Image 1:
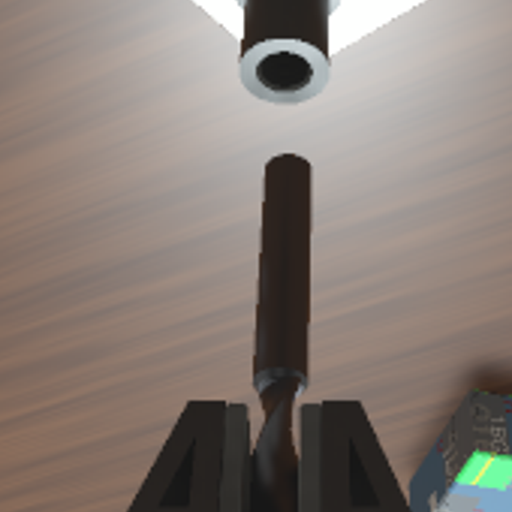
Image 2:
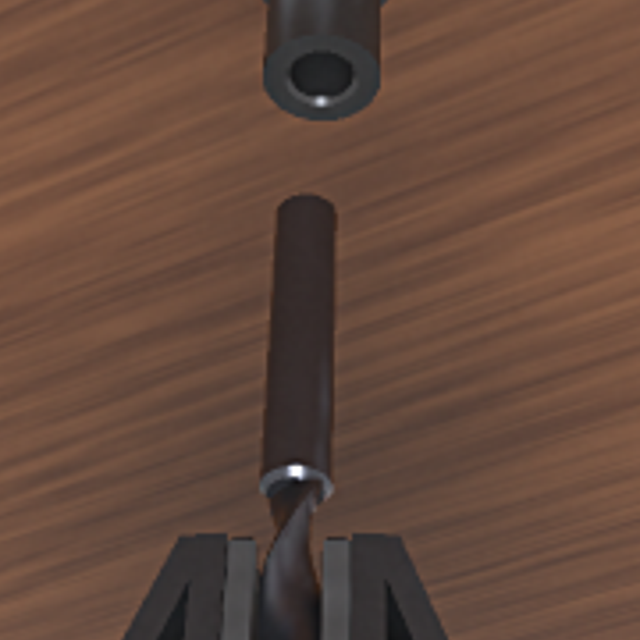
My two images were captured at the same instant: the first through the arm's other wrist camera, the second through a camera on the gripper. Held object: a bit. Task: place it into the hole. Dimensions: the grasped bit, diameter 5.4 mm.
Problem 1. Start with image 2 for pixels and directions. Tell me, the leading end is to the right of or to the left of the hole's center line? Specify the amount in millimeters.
1 mm left
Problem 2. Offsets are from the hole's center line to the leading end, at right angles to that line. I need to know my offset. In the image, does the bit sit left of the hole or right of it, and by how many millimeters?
Left of it, 1 mm
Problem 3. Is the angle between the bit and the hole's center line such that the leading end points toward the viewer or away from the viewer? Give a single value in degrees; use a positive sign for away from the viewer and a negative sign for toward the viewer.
0
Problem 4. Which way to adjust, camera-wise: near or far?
Near.
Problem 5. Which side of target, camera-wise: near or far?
Far.
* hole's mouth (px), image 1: (284, 72)
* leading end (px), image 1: (288, 166)
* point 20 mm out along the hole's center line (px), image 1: (278, 198)
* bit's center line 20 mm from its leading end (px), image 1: (282, 318)
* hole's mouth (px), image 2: (321, 78)
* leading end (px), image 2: (306, 210)
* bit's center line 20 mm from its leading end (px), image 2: (299, 404)
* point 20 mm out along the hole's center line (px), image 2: (316, 238)
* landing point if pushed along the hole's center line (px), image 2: (311, 85)
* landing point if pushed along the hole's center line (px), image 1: (292, 67)
